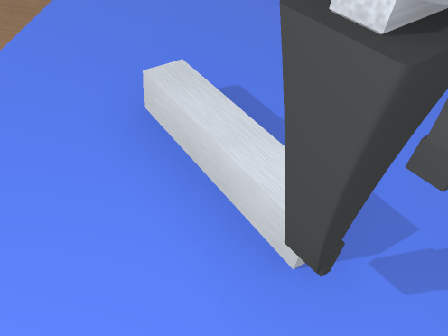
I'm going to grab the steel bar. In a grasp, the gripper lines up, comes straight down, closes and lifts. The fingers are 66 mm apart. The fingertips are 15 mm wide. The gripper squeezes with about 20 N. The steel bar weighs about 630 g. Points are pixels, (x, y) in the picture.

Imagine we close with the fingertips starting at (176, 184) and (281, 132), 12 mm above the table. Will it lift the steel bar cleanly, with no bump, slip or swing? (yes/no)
yes
